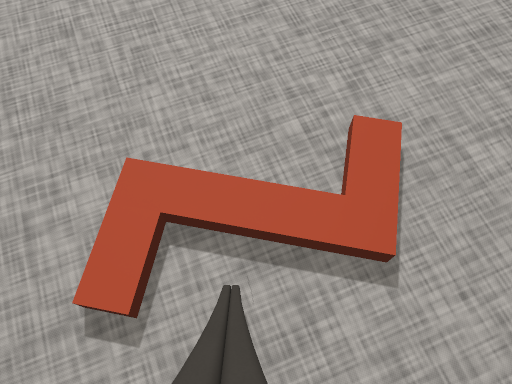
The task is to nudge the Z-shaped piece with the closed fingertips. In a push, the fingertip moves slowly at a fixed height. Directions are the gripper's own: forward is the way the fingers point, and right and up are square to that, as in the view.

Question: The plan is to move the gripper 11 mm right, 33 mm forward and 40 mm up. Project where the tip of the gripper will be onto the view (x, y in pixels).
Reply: (256, 190)

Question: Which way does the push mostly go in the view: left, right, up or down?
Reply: up

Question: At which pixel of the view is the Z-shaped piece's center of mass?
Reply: (253, 208)

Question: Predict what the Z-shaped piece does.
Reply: It slides along with almost no turn.

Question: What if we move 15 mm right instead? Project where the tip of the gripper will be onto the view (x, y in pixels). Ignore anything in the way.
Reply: (267, 300)

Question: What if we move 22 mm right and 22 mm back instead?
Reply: (286, 332)

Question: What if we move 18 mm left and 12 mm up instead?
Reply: (187, 274)
